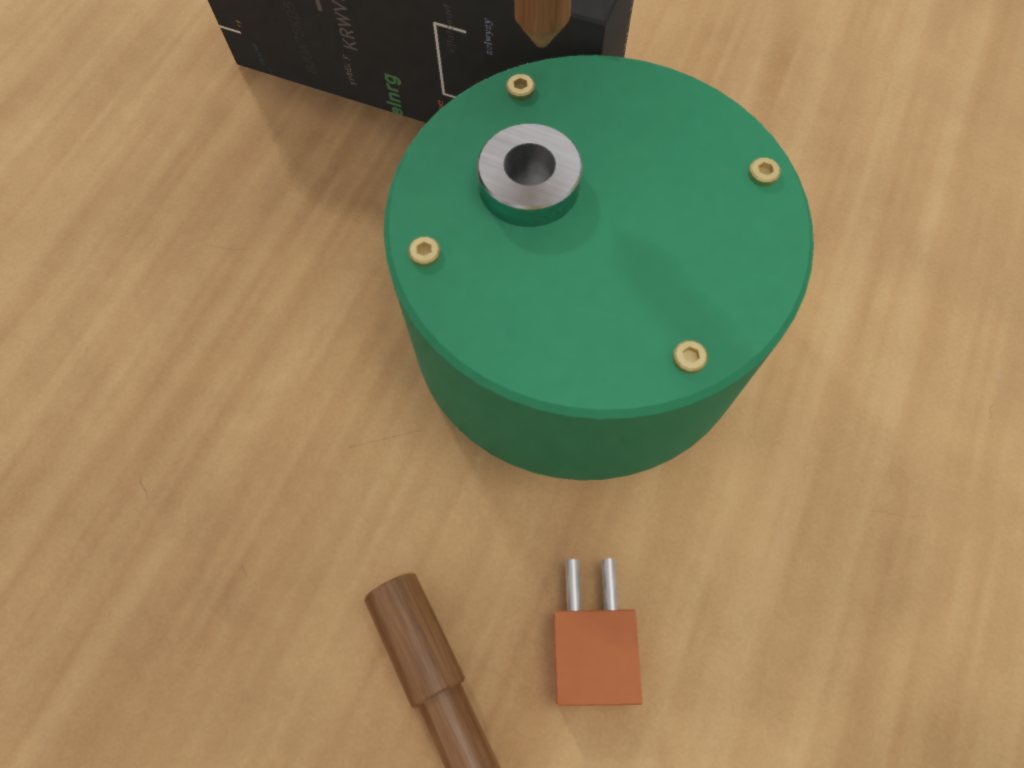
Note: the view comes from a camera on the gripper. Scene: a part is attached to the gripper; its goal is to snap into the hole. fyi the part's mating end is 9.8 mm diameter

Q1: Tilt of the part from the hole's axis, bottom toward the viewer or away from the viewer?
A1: toward

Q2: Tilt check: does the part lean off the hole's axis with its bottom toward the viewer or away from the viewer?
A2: toward

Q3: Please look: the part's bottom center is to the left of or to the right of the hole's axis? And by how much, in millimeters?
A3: 2 mm right

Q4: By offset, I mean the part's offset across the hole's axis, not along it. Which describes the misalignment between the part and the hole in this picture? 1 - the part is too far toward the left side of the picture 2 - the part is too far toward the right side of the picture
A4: 2

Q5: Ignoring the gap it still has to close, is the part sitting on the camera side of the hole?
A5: No

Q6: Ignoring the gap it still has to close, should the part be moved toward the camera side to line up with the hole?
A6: Yes

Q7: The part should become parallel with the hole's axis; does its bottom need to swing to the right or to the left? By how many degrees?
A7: 0 degrees
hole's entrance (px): (529,164)
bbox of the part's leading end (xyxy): [535, 39, 547, 47]
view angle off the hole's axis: 39 degrees
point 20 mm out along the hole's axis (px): (531,88)
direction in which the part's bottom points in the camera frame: [0.01, 0.46, 0.89]
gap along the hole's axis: 17 mm
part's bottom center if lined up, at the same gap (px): (530,99)
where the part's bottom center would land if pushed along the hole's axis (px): (539,112)
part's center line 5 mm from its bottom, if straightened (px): (542,20)
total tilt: 5 degrees
